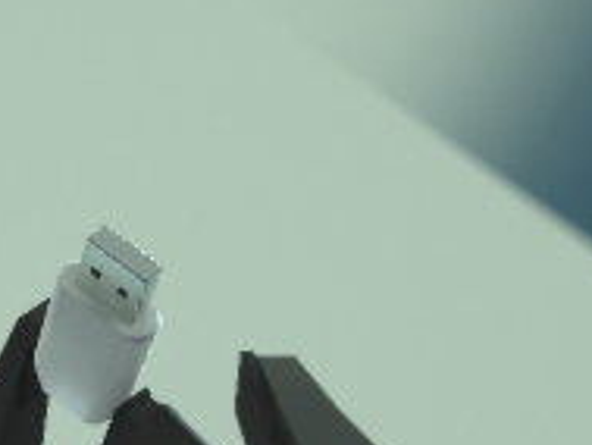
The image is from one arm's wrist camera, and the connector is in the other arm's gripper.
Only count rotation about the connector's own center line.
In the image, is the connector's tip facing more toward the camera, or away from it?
Toward
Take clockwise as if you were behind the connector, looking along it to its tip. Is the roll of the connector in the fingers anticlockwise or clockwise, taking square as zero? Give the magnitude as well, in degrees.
Clockwise, 8 deg
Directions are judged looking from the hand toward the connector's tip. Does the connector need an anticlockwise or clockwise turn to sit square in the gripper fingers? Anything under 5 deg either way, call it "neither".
Anticlockwise
